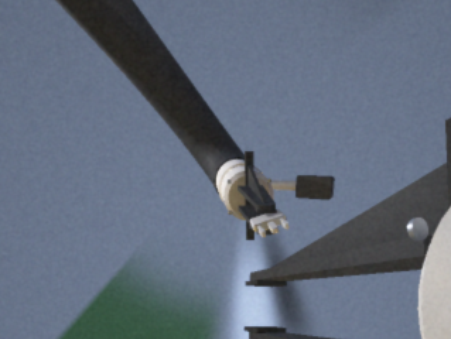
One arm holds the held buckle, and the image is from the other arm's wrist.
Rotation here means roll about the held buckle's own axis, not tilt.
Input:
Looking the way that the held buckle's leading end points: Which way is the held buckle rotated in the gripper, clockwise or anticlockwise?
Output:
Clockwise
